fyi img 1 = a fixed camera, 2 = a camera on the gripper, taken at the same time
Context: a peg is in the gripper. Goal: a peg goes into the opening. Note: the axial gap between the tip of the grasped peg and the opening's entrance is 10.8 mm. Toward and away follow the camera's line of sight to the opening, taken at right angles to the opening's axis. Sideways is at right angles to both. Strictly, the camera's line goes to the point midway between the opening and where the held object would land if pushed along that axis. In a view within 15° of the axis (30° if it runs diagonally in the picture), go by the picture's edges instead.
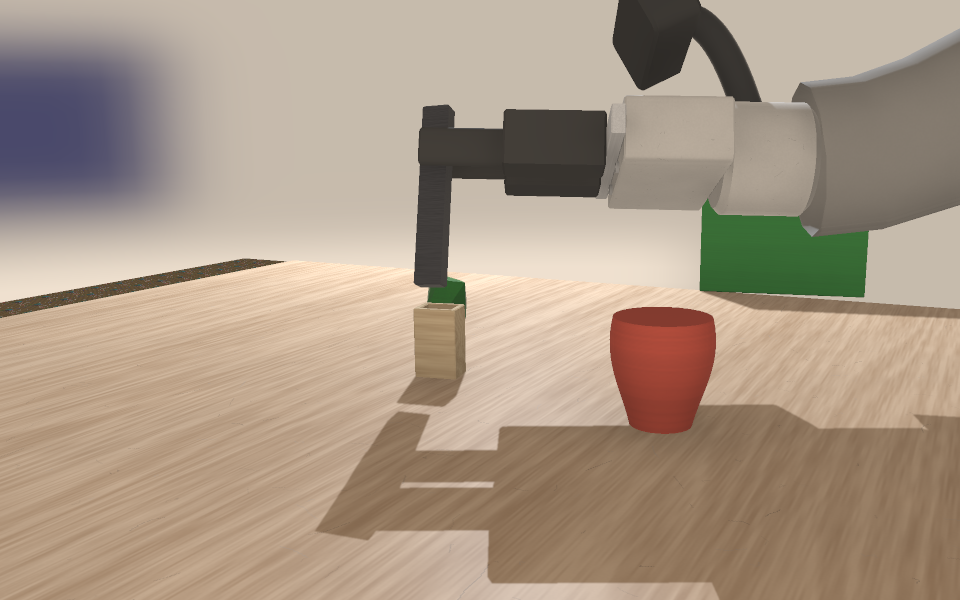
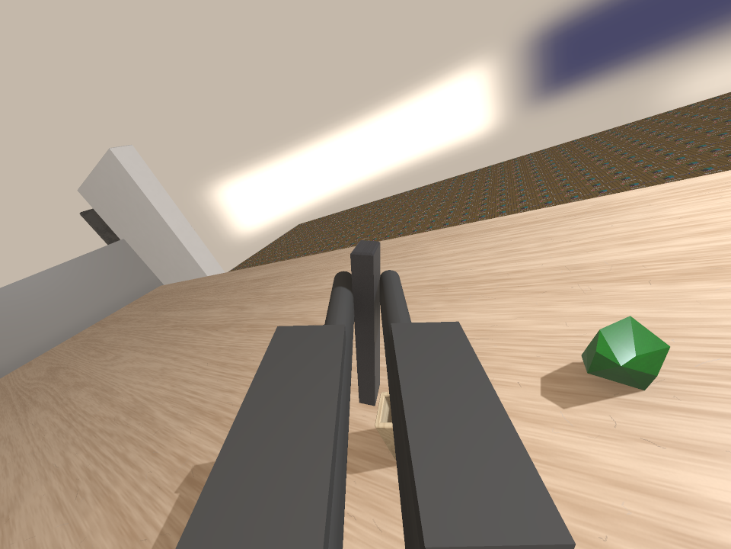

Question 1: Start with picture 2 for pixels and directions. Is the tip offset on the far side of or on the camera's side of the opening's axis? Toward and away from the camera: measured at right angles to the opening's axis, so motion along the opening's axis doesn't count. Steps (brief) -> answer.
Picture 2: tip at (369, 394), opening at (391, 408)
Picture 1: tip at (430, 286), opening at (439, 306)
Let g be the gap along the axis, d the offset away from picture 2's camera, and s the offset to the right in picture 2
s ≈ -6.2 mm
In picture 2 it looks 11.0 mm out along the axis: 0.61 g + 0.79 d + 0.03 s = 11.0
In picture 1 it looks 9.2 mm out along the axis: 0.98 g - 0.05 d + 0.18 s = 9.2
Solving: g = 10.8 mm, d = 5.8 mm
=> far side
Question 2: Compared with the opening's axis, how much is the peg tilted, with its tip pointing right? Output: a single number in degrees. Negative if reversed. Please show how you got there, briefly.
Tip at (369, 394)
50 mm back along its center line: (367, 319)
If it were straight, that would be at (329, 323)
The difference has a component of 35.2 px right
At about 2.29 px/mm, that's 35.2 / 2.29 = 15.4 mm
Its top leans asin(15.4 / 50) = 18° that way, so its tip points left
=> -18
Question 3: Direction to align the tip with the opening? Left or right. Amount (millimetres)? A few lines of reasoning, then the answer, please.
Tip at (369, 394), opening at (391, 408)
Gap along the axis ≈ 10.8 mm
Pushed straight in, it lands at (377, 406)
Its miss has a component of 11.7 px left
Scale that way ≈ 1.89 px/mm
Offset = 11.7 / 1.89 = 6.2 mm
=> right, 6.2 mm
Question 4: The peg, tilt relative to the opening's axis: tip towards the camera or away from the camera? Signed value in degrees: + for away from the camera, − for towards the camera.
10
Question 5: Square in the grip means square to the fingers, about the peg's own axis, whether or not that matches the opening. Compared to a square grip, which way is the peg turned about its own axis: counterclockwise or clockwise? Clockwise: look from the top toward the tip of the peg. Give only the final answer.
clockwise
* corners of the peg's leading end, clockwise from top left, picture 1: (415, 284), (439, 284), (444, 287), (421, 287)
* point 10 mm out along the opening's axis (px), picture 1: (438, 284)
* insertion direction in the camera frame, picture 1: [0.02, 0.98, 0.19]
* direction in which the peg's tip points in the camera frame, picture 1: [-0.04, 0.99, -0.16]
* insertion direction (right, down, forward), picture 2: [0.37, 0.83, 0.42]
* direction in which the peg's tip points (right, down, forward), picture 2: [0.03, 0.88, 0.48]
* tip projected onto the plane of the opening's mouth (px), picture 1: (430, 309)
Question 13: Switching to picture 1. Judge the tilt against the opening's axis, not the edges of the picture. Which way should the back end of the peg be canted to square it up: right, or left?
It should be canted left.
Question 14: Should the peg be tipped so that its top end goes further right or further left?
left
